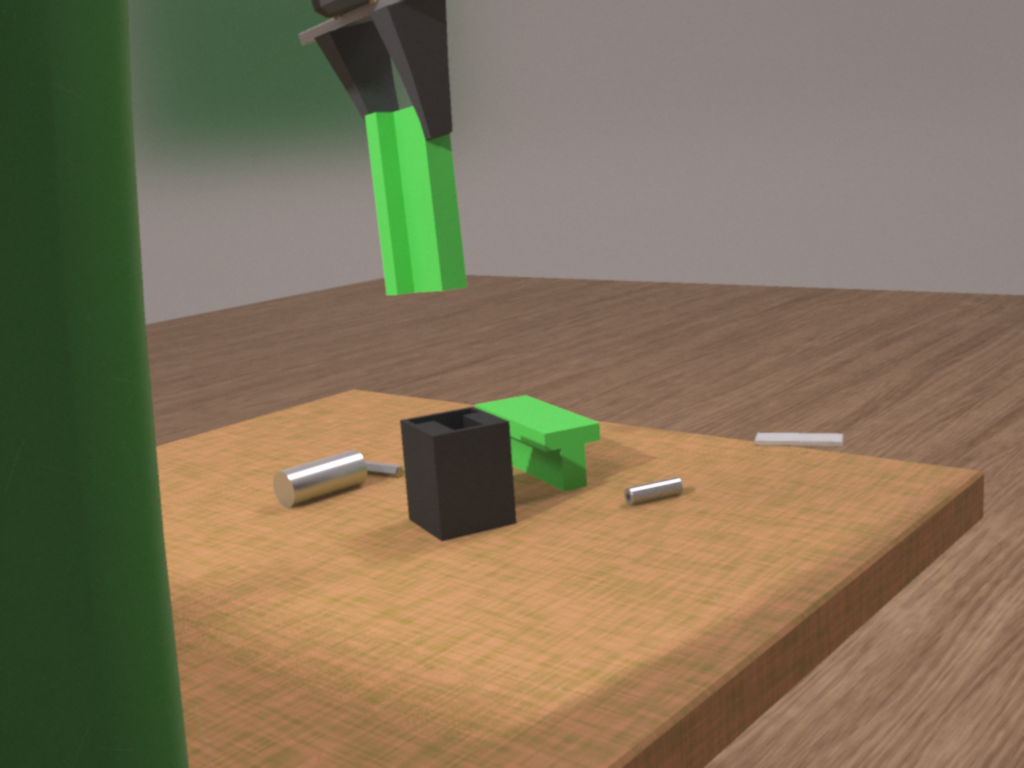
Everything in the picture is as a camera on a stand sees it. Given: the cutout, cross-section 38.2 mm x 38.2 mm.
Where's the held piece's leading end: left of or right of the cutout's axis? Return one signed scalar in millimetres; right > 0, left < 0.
-4
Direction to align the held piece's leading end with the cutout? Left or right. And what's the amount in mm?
Right, 4 mm
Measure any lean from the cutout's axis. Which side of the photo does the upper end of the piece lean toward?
The left.
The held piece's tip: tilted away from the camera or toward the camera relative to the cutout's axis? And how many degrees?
Toward, 5.8°
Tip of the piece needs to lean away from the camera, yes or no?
Yes
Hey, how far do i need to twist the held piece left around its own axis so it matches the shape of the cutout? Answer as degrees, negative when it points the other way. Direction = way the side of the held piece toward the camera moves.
+10.0
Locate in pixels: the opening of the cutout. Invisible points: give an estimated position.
[453, 420]
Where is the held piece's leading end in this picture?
[435, 290]
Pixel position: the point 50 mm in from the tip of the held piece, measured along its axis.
[423, 192]
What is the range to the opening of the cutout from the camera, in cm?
61.9 cm
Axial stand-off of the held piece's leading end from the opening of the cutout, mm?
70 mm
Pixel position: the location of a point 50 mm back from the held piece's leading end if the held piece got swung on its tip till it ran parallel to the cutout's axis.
[427, 192]
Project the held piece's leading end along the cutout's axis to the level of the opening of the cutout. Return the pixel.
[445, 421]
